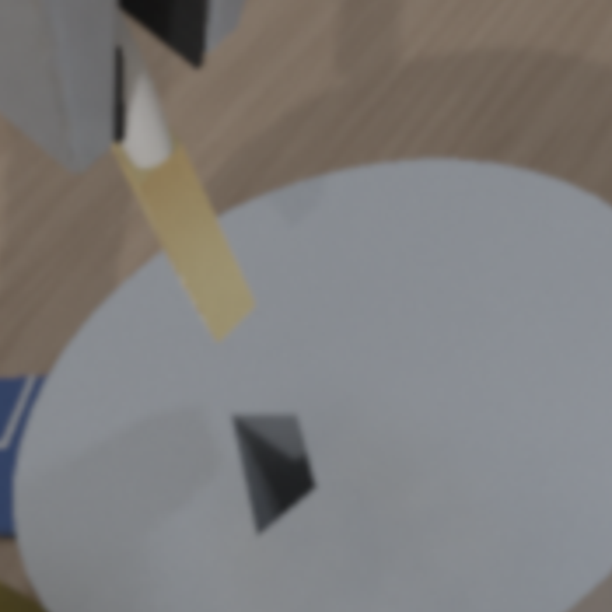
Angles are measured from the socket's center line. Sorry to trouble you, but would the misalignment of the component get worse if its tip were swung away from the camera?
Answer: No
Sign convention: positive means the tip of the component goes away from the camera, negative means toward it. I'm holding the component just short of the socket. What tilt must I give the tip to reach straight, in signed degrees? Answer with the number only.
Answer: 4
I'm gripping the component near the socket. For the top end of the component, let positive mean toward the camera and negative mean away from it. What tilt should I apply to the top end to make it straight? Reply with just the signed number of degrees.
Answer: 4
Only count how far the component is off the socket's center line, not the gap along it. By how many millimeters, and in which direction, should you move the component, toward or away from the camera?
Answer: 10.0 mm toward the camera
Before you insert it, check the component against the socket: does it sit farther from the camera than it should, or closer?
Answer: Farther
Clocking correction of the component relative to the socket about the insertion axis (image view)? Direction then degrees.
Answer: CW 12 deg
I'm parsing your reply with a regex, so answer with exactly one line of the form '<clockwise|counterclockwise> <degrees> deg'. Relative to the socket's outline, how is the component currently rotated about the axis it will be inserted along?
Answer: counterclockwise 12 deg
